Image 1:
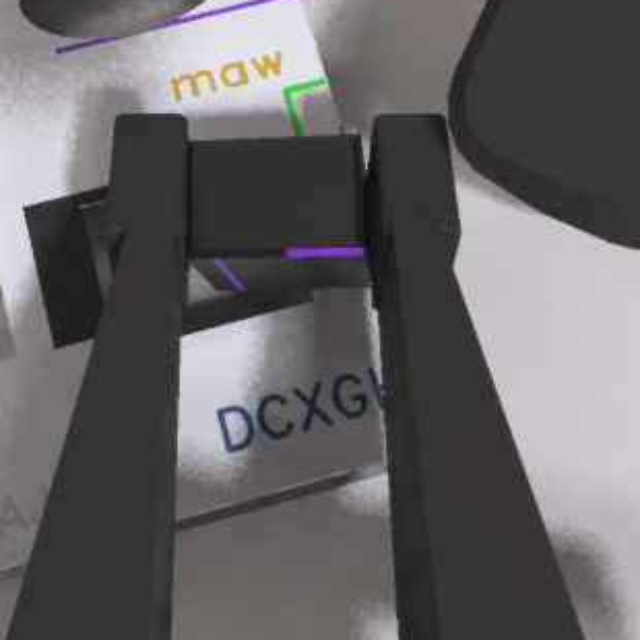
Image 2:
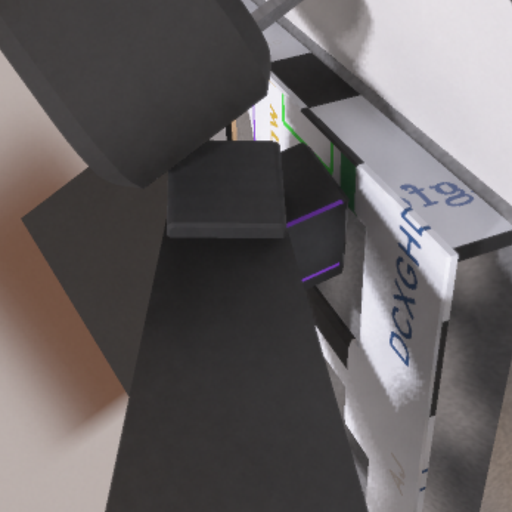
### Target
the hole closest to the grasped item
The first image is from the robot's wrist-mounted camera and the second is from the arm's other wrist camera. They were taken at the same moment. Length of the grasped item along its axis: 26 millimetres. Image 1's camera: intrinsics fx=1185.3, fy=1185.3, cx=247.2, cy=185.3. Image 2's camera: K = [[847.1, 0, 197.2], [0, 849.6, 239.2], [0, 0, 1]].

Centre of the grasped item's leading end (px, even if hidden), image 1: (293, 238)
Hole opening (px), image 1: (196, 251)
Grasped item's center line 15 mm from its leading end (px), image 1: (282, 215)
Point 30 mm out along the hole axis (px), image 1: (185, 185)
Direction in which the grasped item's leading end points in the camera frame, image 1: [0.13, 0.24, 0.96]
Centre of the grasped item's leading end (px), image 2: (327, 207)
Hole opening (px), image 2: (329, 257)
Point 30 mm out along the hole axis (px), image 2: (176, 303)
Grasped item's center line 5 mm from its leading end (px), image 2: (302, 218)
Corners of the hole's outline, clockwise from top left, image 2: (304, 164), (361, 228), (355, 349), (304, 281)
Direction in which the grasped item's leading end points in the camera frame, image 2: [0.90, -0.39, 0.17]
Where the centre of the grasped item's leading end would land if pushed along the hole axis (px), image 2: (337, 204)
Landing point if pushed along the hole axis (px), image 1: (292, 241)

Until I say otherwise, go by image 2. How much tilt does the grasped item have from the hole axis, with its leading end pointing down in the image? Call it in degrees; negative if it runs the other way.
-7

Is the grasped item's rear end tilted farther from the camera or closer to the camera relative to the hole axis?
Farther

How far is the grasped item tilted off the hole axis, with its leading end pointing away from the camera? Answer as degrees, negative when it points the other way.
-4

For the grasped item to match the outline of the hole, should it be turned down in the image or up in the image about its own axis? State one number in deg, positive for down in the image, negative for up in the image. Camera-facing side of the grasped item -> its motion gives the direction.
-15

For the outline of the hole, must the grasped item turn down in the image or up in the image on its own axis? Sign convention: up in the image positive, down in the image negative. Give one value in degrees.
15

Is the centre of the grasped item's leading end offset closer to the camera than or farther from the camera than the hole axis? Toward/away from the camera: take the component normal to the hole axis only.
Closer
